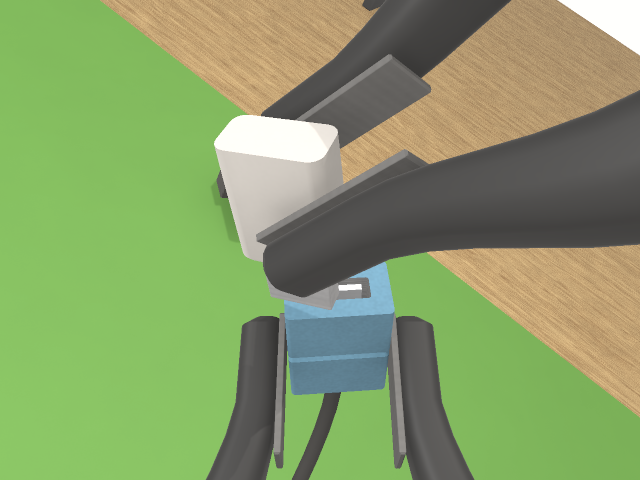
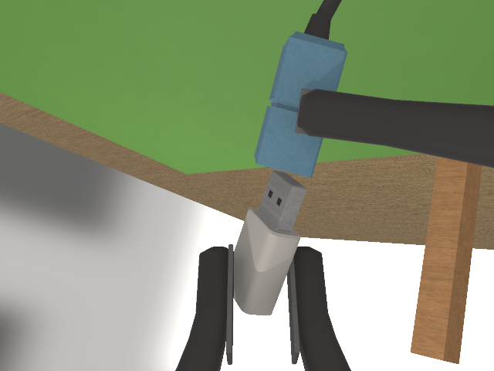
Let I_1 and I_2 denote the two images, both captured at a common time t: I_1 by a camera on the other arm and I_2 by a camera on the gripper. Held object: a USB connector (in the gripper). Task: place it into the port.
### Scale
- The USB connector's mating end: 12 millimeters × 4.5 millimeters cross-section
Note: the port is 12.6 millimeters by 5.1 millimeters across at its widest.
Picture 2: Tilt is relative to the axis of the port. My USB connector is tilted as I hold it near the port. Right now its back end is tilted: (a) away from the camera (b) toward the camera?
a
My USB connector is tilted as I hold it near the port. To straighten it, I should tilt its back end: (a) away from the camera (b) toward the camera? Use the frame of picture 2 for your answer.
b
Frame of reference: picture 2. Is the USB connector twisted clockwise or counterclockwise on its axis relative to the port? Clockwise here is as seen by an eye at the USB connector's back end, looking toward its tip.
Clockwise
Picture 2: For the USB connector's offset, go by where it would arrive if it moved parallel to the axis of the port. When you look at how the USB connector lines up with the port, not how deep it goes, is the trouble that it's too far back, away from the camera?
Yes
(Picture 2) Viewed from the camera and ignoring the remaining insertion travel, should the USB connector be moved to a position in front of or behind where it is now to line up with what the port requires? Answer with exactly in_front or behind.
in_front
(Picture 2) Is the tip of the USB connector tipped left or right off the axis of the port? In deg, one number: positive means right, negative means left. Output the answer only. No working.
4
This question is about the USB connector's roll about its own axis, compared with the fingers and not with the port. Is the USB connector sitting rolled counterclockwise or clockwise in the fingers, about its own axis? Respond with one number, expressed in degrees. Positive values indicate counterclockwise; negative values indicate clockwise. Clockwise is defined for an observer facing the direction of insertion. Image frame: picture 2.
-23
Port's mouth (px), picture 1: [337, 289]
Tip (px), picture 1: [304, 295]
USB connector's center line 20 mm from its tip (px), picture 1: [289, 213]
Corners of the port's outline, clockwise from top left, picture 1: [303, 280], [368, 277], [371, 297], [305, 301]
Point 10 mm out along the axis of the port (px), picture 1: [337, 254]
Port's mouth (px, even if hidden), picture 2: [280, 165]
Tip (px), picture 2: [289, 178]
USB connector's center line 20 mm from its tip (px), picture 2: [264, 248]
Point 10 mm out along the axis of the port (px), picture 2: [270, 204]
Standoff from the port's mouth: 0.0034 m
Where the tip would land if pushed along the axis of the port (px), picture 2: [292, 166]
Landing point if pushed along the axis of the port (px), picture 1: [305, 306]
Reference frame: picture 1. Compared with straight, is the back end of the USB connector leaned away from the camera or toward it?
Away from the camera
